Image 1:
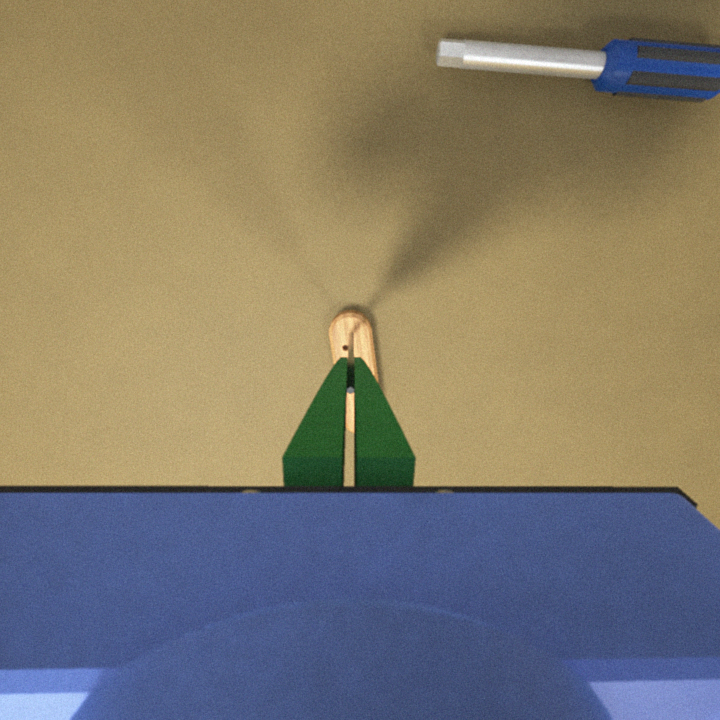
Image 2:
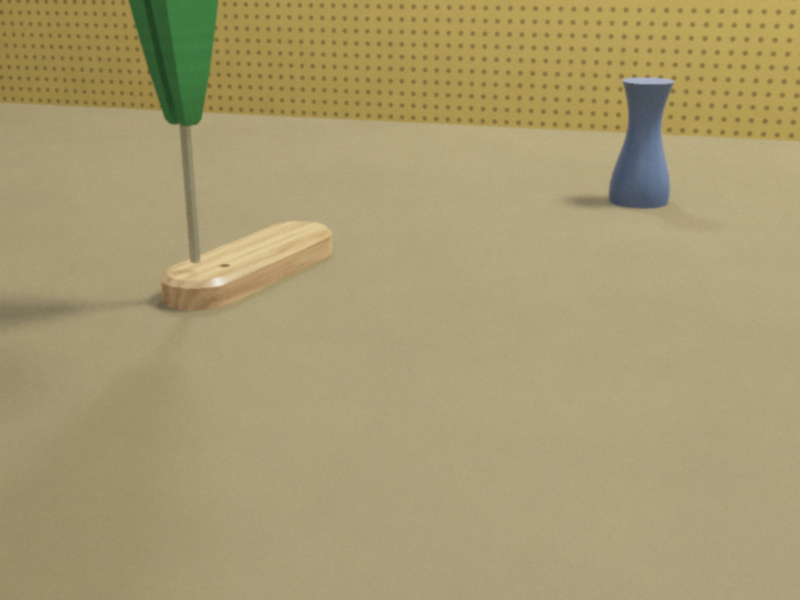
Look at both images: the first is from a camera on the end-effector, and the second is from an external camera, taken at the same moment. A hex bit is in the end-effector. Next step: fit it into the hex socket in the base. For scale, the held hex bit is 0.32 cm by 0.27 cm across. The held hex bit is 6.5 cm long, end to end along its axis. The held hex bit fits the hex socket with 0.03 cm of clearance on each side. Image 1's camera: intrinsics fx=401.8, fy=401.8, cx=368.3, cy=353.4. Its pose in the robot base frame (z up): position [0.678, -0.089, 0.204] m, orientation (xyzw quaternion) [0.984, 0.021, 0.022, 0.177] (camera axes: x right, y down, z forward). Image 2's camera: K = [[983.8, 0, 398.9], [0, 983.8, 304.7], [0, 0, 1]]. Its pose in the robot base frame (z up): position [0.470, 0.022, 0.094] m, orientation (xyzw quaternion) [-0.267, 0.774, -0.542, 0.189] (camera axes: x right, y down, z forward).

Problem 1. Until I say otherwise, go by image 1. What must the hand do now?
Twist the hex bit 8.8 degrees counterclockwise, as seen from its tail end. Shift the hex bit 2.7 mm left and 8.2 mm away from the camera. Then slide it straight in.
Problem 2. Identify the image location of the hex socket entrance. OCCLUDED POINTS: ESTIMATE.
[345, 347]
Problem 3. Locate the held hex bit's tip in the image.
[351, 334]
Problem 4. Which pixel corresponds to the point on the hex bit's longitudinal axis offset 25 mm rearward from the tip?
[351, 351]
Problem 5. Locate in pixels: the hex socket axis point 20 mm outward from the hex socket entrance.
[344, 362]
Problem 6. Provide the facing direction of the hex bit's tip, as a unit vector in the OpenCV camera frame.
[-0.04, -0.35, 0.94]
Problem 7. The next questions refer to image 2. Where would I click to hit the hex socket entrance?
[224, 265]
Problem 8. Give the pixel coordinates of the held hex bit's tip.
[195, 262]
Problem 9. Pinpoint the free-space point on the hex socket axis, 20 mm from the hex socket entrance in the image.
[219, 197]
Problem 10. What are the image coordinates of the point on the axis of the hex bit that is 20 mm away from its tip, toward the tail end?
[190, 192]
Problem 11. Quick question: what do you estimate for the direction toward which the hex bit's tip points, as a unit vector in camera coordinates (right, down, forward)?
[0.00, 0.94, 0.34]
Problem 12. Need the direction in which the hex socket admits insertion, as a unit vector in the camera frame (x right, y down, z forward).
[0.00, 0.94, 0.34]
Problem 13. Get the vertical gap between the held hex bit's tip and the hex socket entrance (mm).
2.6
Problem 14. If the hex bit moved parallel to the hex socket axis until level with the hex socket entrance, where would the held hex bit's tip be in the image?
[195, 270]
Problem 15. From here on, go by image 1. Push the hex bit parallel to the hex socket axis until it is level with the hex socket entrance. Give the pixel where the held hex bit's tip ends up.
[351, 333]
